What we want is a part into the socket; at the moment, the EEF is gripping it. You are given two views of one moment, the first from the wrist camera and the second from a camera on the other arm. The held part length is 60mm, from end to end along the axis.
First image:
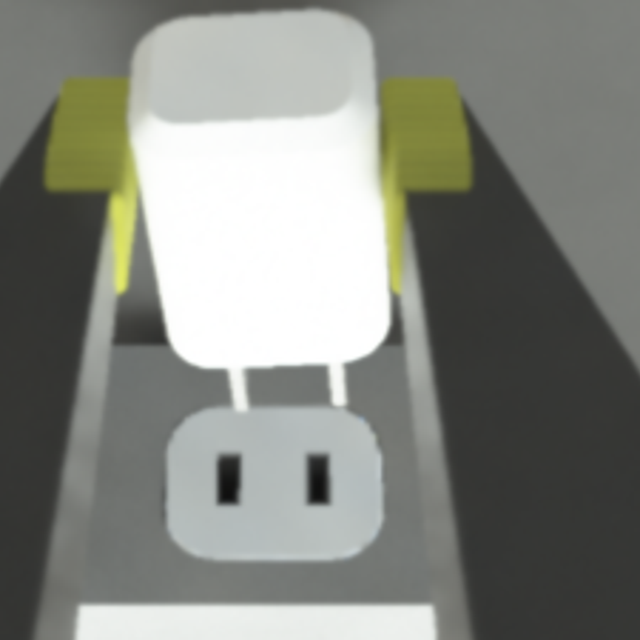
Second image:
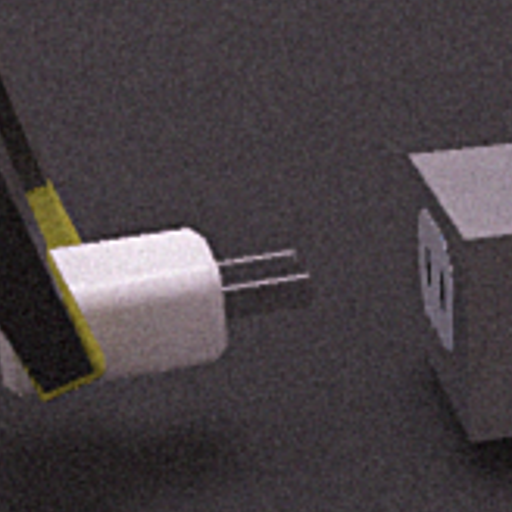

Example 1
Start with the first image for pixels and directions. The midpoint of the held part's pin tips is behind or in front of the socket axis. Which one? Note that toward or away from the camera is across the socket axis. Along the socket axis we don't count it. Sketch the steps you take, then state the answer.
The first image: tip at (290, 388), socket at (273, 478)
The second image: tip at (304, 277), socket at (435, 278)
Let g be the gap along the axis, d the offset away from the first image's camera, and s the offset to the right in the first image
s ≈ 2.2 mm
In the first image it looks 11.4 mm out along the axis: 0.53 g + 0.85 d - 0.01 s = 11.4
In the second image it looks 26.0 mm out along the axis: 0.98 g + 0.08 d + 0.17 s = 26.0
Solving: g = 26.4 mm, d = -3.0 mm
Answer: In front

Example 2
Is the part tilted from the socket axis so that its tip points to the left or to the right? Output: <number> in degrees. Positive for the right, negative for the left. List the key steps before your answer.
Tip at (290, 388)
50 mm back along its center line: (257, 127)
If it were straight, that would be at (294, 129)
The difference has a component of 36.5 px to the left
At about 8.92 px/mm, that's 36.5 / 8.92 = 4.1 mm
Its rear end leans asin(4.1 / 50) = 5° that way, so its tip points to the right
Answer: +5

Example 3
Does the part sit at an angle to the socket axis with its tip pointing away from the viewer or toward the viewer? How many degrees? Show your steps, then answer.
If it were straight, the part would be seen about 34° from end-on
It's seen about 35° from end-on
Its rear end leans 35 - 34 = 1° away from the viewer, so its tip points toward the viewer
Answer: Toward, 1 degree

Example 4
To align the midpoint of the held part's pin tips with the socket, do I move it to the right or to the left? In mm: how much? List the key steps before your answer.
Tip at (290, 388), socket at (273, 478)
Gap along the axis ≈ 26.3 mm
Pushed straight in, it lands at (289, 497)
Its miss has a component of 15.6 px to the right
Scale that way ≈ 7.08 px/mm
Offset = 15.6 / 7.08 = 2.2 mm
Answer: Left, 2.2 mm

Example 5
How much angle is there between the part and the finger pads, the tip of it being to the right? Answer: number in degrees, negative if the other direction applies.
+5

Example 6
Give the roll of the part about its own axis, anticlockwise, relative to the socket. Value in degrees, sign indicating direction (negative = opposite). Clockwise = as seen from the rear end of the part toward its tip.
0

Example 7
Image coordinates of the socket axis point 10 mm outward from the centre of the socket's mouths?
(273, 439)

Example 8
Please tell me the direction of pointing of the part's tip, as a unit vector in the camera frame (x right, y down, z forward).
[0.08, 0.73, 0.68]

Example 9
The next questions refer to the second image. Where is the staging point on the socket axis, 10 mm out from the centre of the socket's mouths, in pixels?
(387, 284)

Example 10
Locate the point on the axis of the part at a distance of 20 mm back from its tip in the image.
(205, 293)

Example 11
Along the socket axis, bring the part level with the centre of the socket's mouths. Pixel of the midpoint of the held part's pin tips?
(432, 261)
